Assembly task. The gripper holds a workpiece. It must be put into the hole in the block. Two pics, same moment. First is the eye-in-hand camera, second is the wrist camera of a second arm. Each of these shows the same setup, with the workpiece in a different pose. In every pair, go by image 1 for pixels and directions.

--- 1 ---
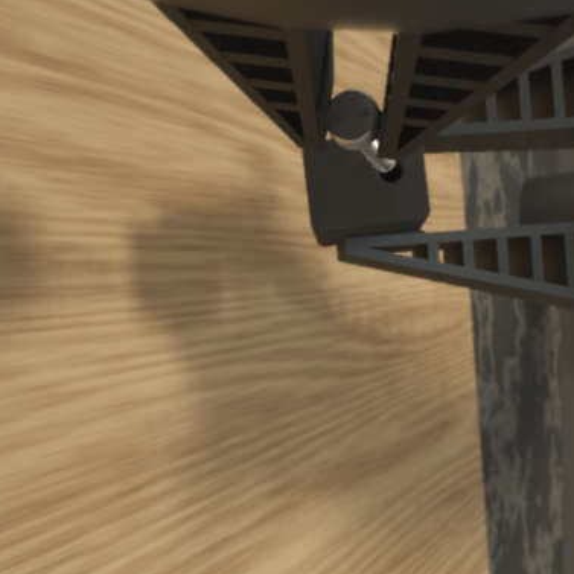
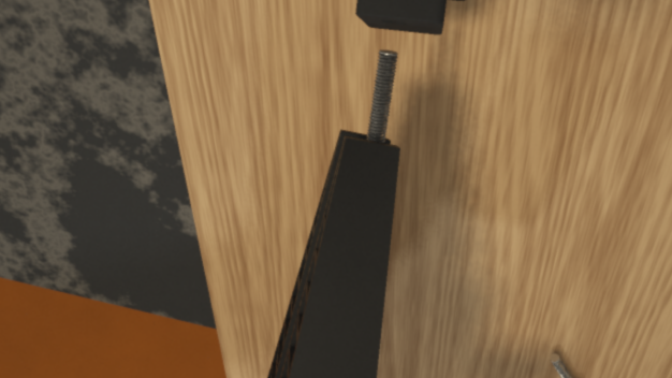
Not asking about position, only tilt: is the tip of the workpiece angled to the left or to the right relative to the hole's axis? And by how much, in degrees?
right, 13°

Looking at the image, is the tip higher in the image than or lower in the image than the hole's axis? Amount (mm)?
higher, 0.4 mm
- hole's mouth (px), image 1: x=390, y=170
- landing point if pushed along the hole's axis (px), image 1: x=382, y=168

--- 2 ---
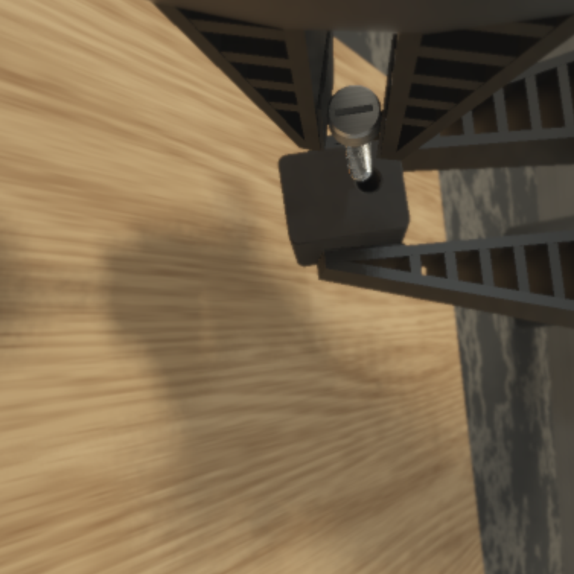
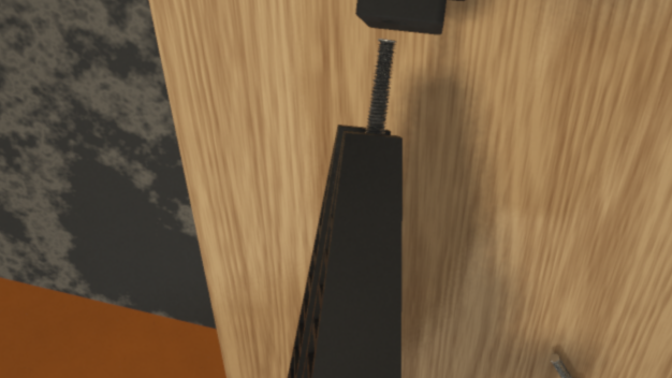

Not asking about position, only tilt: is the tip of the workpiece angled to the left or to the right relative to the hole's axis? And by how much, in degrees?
right, 3°

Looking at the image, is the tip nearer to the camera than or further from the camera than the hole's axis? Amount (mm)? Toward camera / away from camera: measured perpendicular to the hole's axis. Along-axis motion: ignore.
further, 0.8 mm
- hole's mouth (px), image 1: x=368, y=180
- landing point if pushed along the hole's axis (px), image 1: x=359, y=175

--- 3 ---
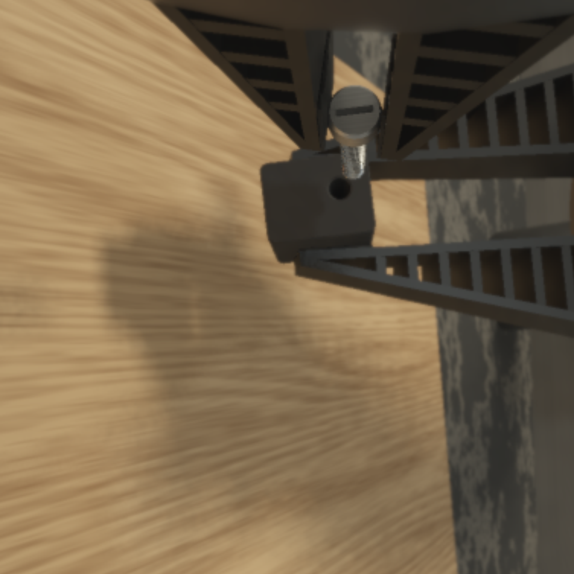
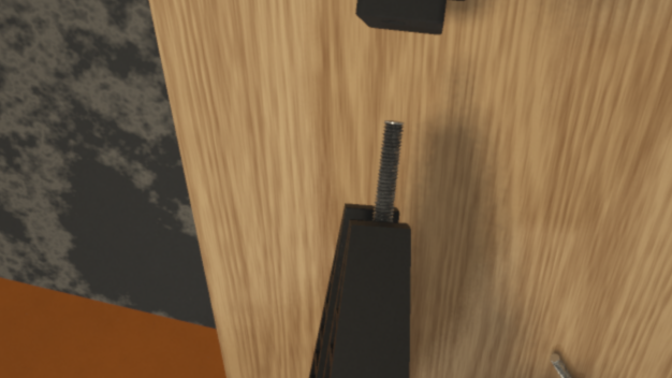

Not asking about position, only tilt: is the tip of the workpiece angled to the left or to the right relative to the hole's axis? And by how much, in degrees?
0°

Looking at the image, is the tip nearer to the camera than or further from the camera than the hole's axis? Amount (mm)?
nearer, 2.6 mm
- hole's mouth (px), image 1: x=339, y=188
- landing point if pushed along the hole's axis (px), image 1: x=350, y=198

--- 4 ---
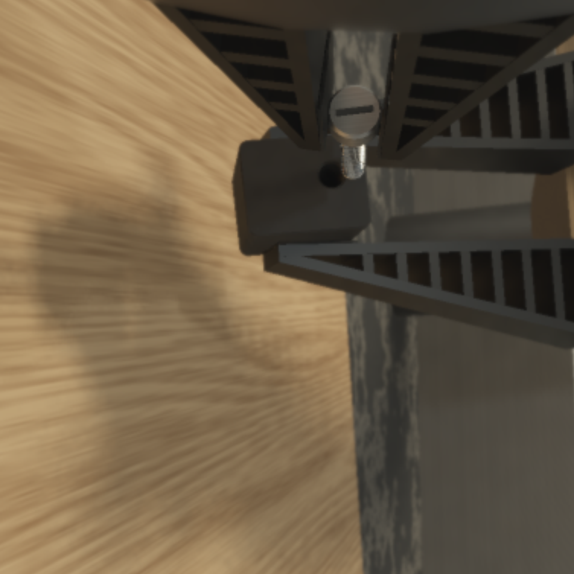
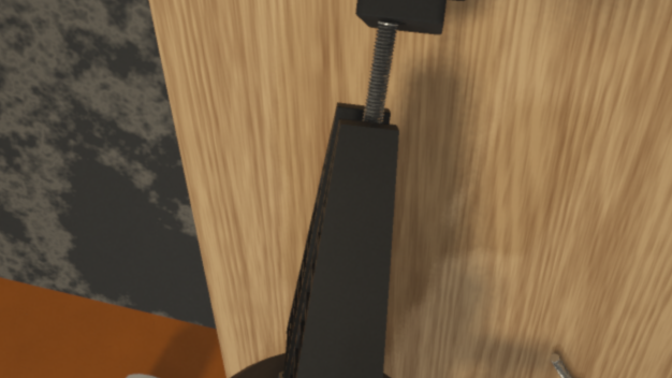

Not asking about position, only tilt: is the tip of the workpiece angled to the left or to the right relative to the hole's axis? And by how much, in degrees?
right, 12°

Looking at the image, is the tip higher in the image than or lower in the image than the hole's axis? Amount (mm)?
higher, 1.5 mm
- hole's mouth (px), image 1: x=331, y=175
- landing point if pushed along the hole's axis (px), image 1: x=351, y=169

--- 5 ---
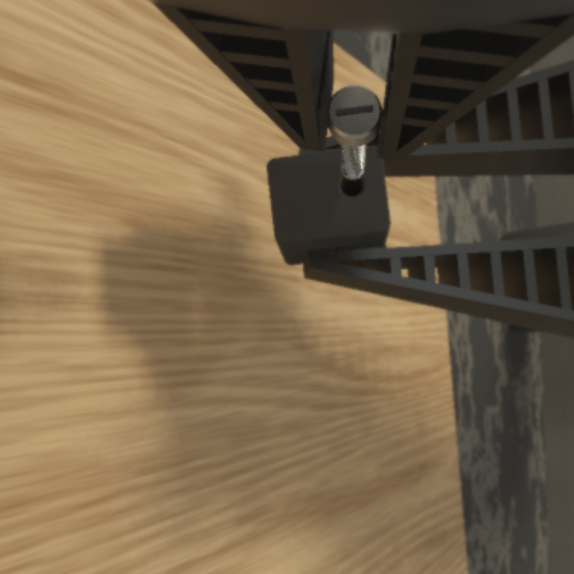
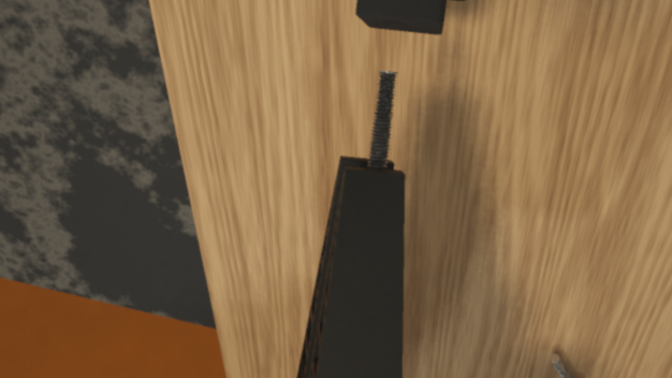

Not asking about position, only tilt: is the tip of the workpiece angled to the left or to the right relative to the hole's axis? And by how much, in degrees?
0°

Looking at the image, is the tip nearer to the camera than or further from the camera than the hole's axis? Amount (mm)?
0.0 mm
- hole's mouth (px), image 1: x=351, y=184
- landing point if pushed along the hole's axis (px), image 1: x=351, y=184
